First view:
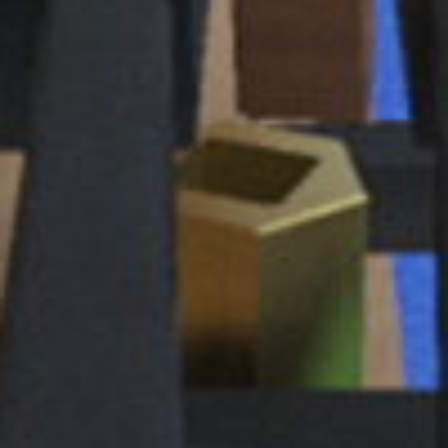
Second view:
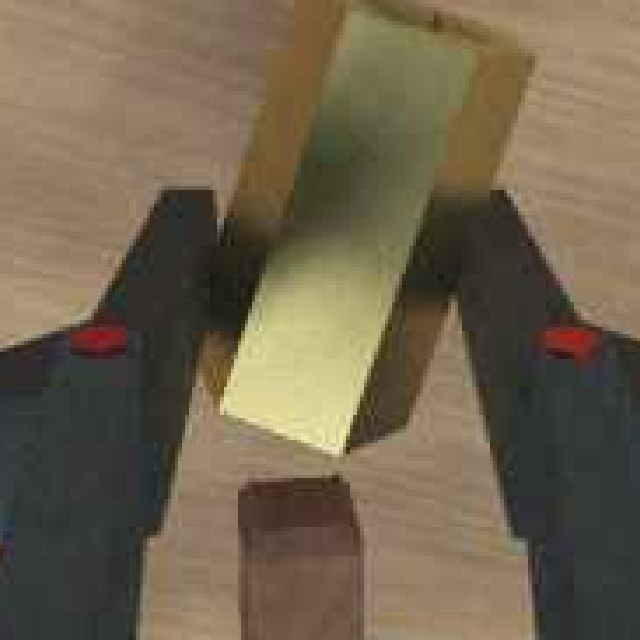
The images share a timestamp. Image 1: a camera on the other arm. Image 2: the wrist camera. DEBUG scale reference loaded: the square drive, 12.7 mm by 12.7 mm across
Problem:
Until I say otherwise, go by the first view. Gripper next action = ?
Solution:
Tilt the held adapter's rear end 4° right and 18° to the far side, pivoting on its leading end. Twist it 15° clockwise, as seen from its rear end. Move the held adapter 0.007 m right and 0.001 m to the near side. Then slide it straight on.
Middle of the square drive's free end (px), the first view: (308, 92)
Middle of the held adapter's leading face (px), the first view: (241, 170)
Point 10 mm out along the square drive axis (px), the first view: (311, 175)
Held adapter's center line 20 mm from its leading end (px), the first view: (236, 367)
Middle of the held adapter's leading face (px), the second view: (294, 387)
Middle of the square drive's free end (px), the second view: (298, 502)
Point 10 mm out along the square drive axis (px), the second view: (298, 419)
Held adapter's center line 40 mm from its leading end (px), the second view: (405, 55)
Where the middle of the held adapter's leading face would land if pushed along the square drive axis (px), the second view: (294, 464)
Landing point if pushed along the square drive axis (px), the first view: (238, 90)

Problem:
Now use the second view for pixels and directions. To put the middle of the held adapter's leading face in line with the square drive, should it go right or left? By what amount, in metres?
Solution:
0.000 m

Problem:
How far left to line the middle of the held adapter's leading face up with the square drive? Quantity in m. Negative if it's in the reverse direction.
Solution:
0.000
